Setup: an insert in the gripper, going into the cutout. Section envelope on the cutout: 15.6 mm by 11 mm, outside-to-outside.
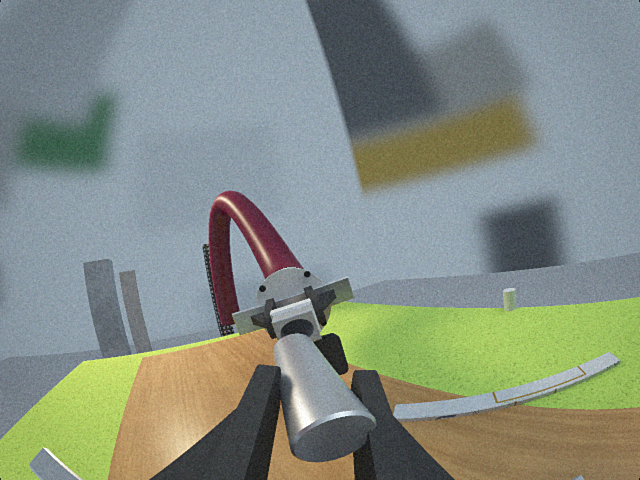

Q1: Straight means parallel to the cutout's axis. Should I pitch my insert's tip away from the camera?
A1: No.
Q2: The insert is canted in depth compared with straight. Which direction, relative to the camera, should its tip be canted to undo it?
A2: Toward the camera
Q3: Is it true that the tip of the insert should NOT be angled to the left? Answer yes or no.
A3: yes
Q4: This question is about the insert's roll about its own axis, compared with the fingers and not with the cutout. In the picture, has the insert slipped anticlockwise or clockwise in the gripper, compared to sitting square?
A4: anticlockwise
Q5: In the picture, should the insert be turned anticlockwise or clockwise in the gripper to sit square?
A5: clockwise
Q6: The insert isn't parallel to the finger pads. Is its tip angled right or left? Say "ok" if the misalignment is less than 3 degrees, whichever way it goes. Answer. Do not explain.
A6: left
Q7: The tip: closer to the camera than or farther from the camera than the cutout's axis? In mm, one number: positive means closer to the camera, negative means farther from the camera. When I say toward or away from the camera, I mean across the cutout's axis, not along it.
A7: -0.4
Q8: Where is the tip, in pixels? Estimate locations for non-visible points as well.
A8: (292, 347)
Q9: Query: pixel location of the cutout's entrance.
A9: (297, 331)
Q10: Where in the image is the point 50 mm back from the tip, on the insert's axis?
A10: (325, 419)
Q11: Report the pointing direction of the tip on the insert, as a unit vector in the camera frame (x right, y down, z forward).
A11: [-0.22, 0.14, 0.97]
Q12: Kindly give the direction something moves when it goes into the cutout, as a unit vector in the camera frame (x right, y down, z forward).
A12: [-0.13, 0.10, 0.99]
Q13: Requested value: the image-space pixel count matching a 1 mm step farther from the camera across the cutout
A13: 2.1
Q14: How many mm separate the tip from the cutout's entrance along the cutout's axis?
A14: 20.8 mm
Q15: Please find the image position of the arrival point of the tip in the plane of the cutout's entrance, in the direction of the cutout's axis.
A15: (291, 332)
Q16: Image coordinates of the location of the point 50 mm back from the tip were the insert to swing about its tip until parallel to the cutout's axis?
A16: (299, 428)
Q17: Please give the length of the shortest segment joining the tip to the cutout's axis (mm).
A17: 2.5 mm
